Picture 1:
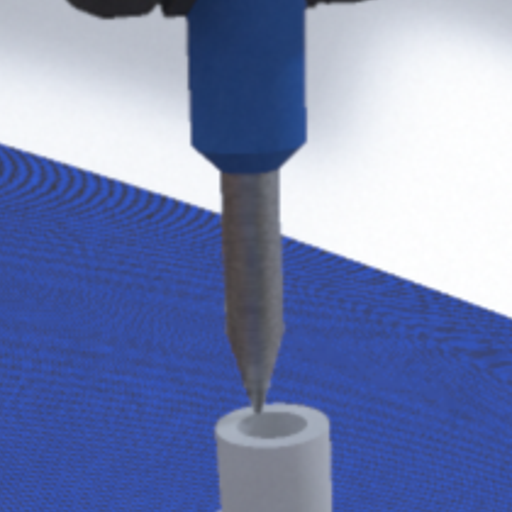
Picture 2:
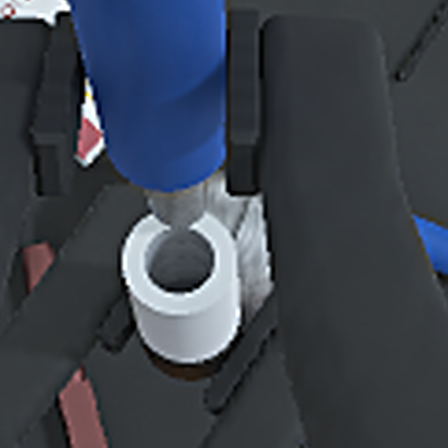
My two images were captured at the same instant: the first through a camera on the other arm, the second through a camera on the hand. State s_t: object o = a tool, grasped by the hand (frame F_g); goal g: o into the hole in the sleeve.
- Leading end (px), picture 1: (257, 411)
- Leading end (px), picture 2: (182, 225)
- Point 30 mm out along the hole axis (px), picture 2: (157, 119)
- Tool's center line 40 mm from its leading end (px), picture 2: (151, 31)
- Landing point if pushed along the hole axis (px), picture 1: (257, 413)
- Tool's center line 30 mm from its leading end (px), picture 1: (246, 47)
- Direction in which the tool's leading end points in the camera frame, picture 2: [0.01, 0.48, 0.88]
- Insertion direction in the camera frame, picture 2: [0.01, 0.51, 0.86]

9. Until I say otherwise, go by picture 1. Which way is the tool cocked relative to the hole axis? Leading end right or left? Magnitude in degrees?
Left, 1°
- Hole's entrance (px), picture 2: (179, 260)

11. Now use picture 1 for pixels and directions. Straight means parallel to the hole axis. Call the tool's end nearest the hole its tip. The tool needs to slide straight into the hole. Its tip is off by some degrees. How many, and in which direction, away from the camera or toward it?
2 degrees, away from the camera.
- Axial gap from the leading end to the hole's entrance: 0.2 mm
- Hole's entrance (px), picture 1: (272, 424)
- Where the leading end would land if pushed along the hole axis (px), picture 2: (182, 226)

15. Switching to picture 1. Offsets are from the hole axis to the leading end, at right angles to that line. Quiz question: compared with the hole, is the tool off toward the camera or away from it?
Away from it

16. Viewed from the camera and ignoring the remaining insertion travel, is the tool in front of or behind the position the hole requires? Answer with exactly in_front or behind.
behind

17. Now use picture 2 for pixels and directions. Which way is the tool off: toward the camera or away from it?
Away from the camera, 2.9 mm.

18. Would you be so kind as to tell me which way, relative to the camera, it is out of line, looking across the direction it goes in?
Away from the camera
